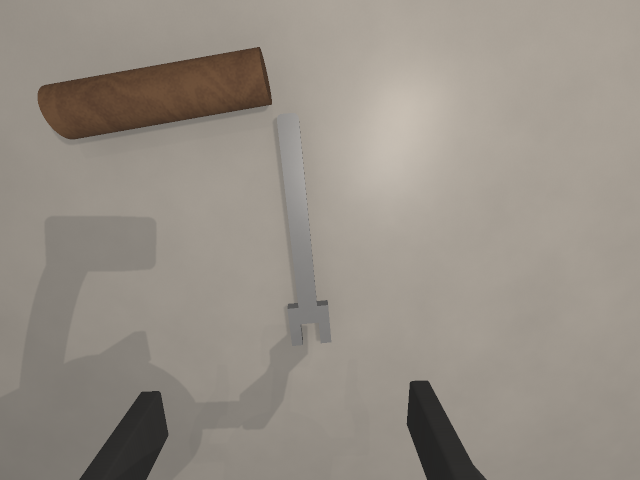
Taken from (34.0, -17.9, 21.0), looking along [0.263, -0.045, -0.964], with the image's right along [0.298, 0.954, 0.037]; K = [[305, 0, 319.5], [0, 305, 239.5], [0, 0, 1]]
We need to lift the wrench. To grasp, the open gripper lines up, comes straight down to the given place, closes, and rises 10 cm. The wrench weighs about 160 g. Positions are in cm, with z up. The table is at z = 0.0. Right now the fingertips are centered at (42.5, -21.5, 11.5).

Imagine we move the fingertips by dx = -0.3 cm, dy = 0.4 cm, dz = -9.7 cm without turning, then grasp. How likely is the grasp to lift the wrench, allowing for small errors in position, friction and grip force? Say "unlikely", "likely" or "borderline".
unlikely

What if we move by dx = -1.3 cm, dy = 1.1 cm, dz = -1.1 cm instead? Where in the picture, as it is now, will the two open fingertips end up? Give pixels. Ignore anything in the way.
(190, 357) and (419, 348)

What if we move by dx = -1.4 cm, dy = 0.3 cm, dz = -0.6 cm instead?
(163, 370) and (403, 361)
